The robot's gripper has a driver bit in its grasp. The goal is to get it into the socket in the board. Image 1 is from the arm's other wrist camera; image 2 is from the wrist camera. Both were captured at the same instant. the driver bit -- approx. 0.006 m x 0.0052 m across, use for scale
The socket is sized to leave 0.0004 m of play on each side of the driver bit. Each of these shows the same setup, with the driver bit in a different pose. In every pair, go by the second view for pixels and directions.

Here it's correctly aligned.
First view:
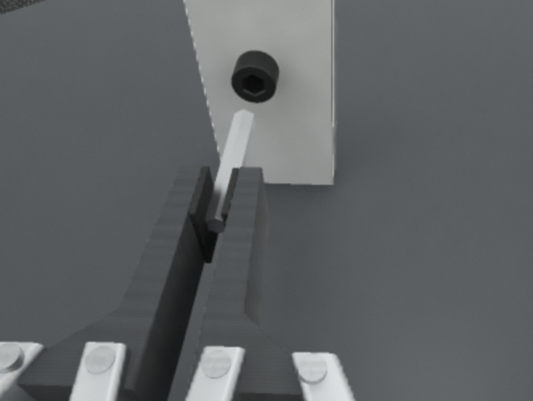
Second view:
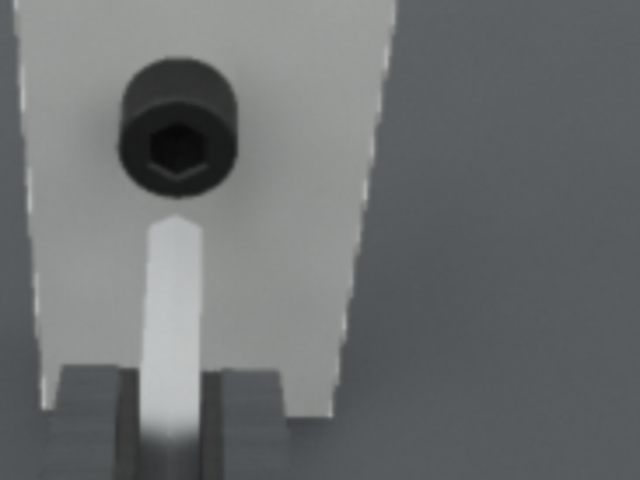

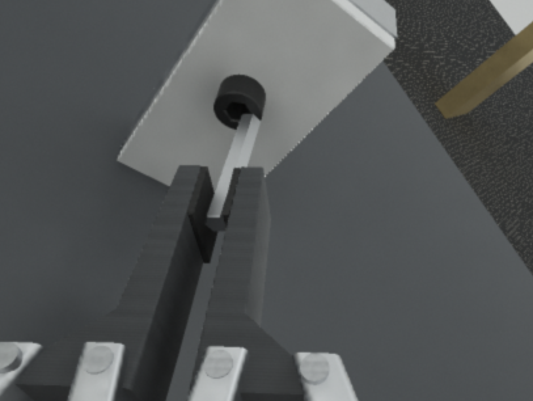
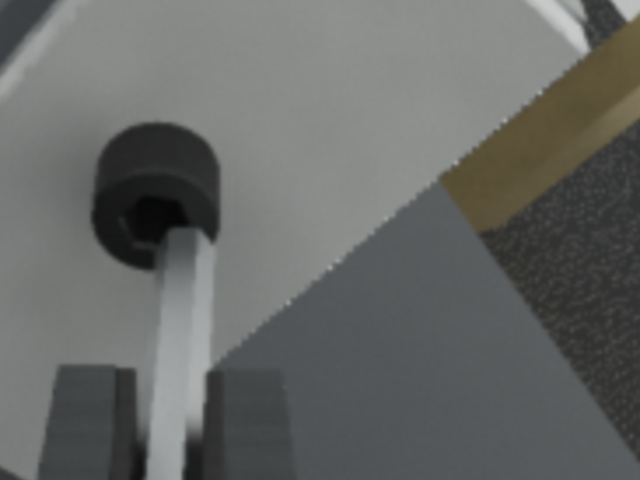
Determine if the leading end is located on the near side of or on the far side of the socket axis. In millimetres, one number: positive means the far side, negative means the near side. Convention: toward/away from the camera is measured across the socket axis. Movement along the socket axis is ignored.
+2.5
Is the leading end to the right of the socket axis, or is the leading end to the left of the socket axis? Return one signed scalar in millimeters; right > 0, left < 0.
+3.2
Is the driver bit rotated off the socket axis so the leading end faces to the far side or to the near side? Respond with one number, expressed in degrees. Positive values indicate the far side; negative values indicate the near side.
+3
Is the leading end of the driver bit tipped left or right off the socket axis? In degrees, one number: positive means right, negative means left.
+2
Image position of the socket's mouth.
[155, 223]
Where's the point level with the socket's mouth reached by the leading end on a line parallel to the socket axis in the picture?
[186, 244]
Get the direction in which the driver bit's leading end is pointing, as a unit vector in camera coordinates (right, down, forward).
[0.06, -0.71, 0.70]

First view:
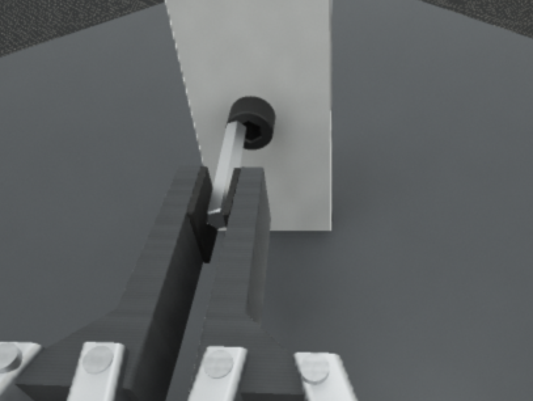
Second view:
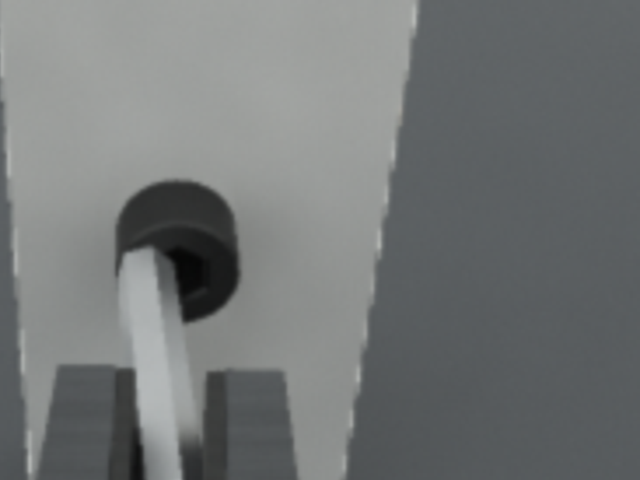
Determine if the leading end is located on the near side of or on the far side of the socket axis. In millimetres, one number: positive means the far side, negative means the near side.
-1.3
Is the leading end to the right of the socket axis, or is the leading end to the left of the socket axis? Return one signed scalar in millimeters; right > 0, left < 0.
-3.4
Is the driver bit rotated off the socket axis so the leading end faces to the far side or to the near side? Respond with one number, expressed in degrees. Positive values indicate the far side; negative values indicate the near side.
+4
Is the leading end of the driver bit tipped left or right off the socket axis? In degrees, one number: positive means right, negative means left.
-3
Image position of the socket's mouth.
[177, 276]
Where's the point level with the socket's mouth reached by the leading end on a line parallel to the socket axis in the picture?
[144, 266]
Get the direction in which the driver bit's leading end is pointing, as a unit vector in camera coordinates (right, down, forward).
[-0.06, -0.63, 0.77]

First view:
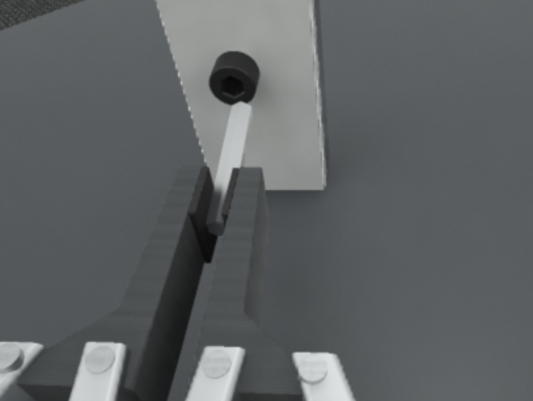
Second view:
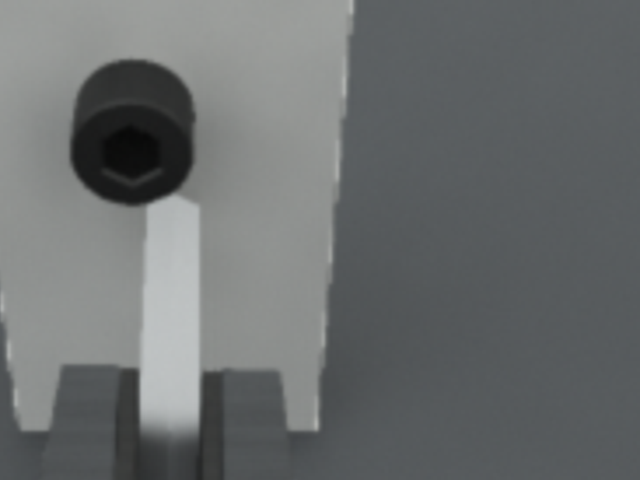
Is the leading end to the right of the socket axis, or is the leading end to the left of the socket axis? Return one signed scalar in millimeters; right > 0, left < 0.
+4.6
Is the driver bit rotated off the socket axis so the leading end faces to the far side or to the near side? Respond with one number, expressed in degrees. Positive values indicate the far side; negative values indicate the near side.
-7
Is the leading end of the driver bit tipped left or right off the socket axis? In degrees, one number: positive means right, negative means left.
-1
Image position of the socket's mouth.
[131, 156]
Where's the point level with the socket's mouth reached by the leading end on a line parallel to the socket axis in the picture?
[175, 158]
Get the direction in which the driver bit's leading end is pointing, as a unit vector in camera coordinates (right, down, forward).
[0.03, -0.81, 0.58]
